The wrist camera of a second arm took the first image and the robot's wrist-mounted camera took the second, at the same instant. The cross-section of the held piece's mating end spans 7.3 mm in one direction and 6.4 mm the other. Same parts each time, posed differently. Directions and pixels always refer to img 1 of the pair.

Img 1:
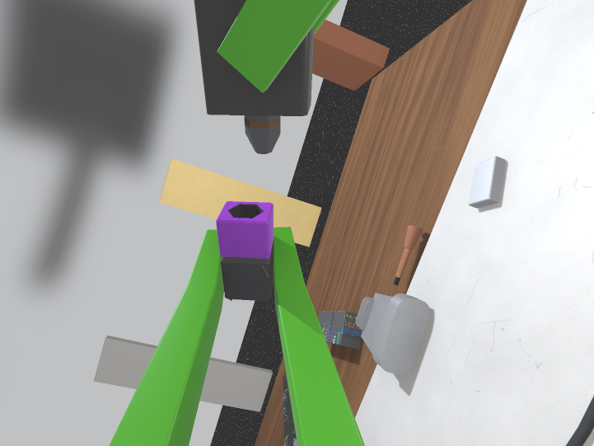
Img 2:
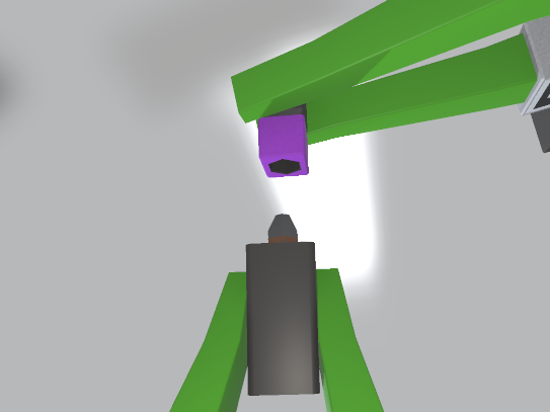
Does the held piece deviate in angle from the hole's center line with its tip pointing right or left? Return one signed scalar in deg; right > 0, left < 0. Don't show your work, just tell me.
0.1

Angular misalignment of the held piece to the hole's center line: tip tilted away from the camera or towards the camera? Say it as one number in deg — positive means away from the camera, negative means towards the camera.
-0.2
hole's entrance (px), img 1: [245, 210]
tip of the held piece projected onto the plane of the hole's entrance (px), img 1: [265, 210]
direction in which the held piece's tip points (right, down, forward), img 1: [0.01, 0.85, 0.53]
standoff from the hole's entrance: 13.7 mm

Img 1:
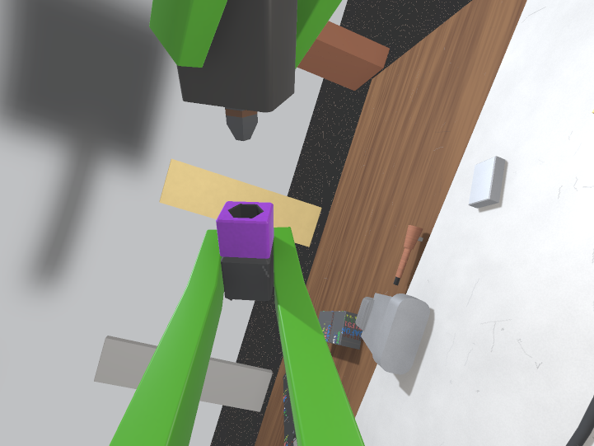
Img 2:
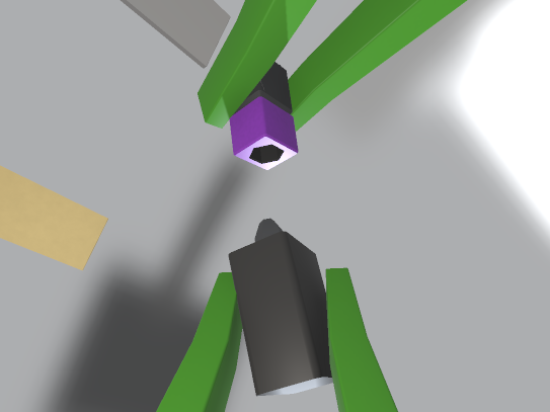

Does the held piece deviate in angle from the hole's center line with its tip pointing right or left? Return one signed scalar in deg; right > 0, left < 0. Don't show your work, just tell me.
0.2

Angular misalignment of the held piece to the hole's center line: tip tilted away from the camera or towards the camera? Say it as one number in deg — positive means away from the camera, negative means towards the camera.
8.4
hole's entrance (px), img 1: [245, 210]
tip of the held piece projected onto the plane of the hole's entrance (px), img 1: [247, 205]
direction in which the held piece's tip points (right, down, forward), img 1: [0.00, 0.76, 0.65]
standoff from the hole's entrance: 15.9 mm

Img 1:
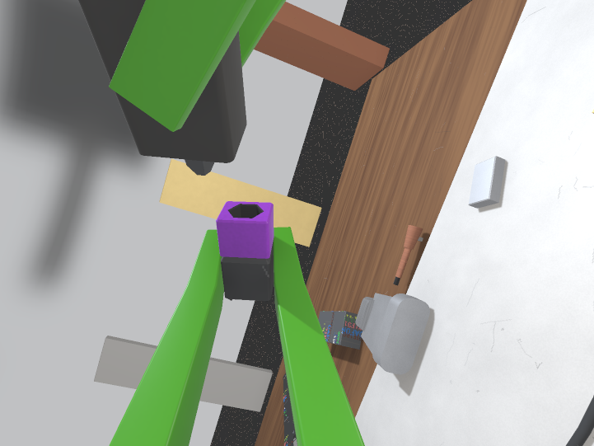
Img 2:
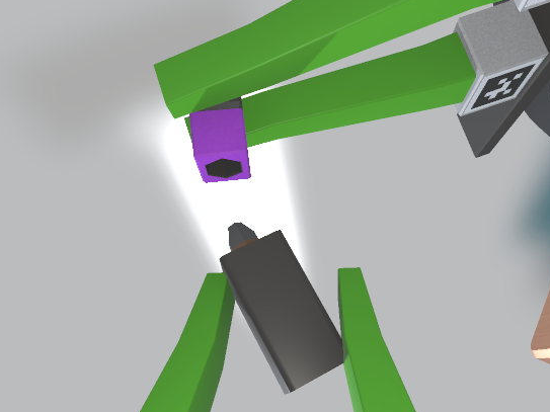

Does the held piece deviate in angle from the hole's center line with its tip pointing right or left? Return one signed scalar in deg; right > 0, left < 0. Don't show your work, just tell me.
3.3

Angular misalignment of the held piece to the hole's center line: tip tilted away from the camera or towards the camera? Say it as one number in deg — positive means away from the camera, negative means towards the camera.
20.3
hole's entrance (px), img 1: [245, 210]
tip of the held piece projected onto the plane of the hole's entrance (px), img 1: [207, 209]
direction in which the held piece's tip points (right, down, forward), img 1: [0.01, 0.61, 0.79]
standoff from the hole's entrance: 9.5 mm

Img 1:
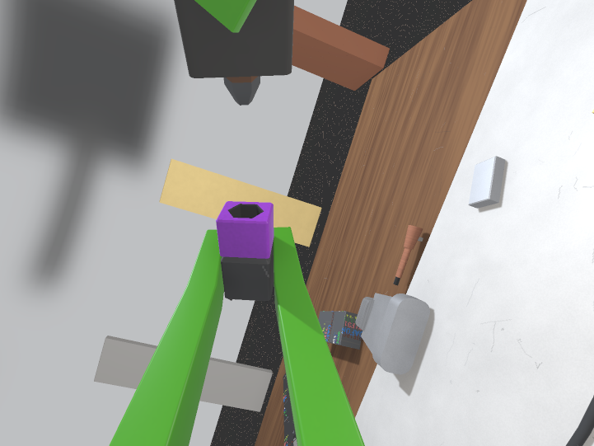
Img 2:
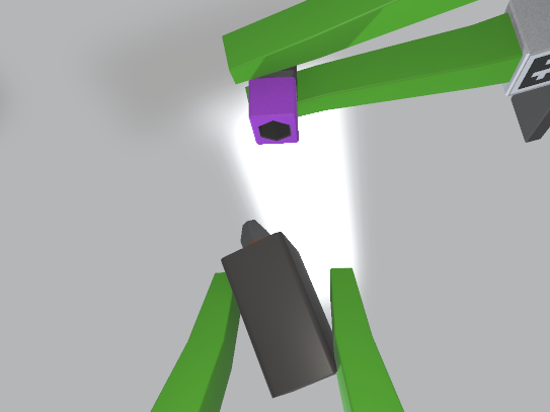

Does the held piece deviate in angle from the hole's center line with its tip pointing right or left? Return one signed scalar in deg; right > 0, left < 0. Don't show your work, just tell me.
1.4

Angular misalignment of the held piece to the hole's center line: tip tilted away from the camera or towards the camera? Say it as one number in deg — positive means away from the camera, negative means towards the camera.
20.4
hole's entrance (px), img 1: [245, 210]
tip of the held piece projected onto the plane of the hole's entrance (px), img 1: [249, 199]
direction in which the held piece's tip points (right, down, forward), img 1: [0.00, 0.61, 0.79]
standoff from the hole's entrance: 22.7 mm

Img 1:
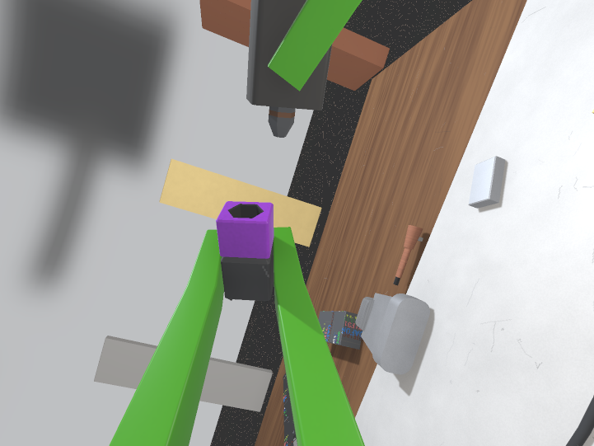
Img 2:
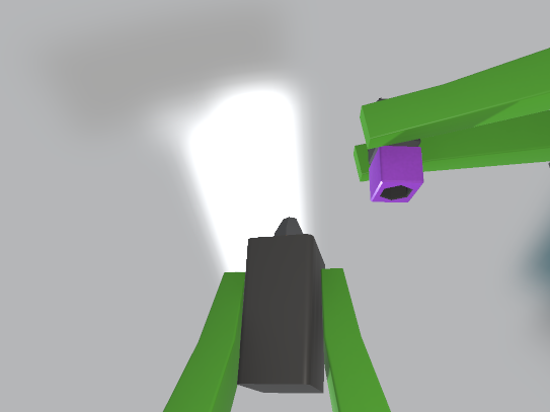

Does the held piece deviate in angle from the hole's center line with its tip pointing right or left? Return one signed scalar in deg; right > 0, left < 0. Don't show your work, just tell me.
-6.2

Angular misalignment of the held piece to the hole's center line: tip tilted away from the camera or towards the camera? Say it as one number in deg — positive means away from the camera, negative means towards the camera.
-2.2
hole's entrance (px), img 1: [245, 210]
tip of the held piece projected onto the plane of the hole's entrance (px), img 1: [279, 171]
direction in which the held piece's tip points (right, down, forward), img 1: [-0.10, 0.87, 0.49]
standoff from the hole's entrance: 10.3 mm

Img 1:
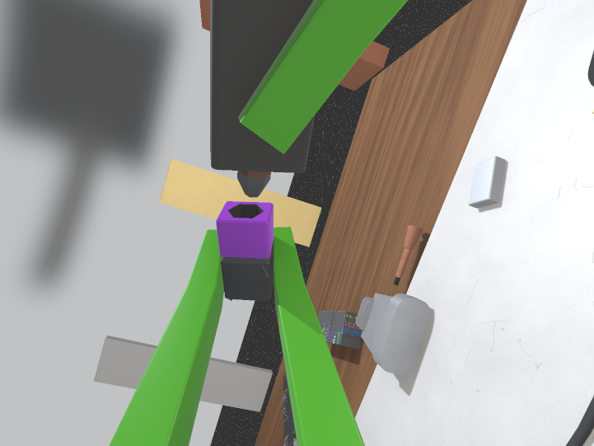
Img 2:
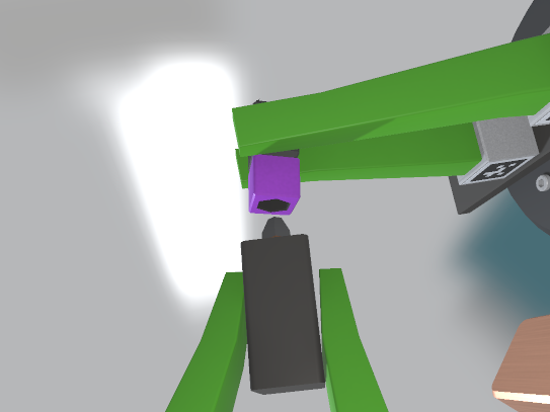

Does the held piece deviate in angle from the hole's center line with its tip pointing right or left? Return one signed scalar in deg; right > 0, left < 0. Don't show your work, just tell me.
-6.9

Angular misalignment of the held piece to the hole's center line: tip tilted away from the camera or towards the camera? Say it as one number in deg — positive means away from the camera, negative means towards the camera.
4.2
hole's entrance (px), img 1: [245, 210]
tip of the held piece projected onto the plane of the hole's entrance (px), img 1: [253, 211]
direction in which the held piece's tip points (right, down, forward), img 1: [-0.12, 0.81, 0.58]
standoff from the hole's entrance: 4.2 mm
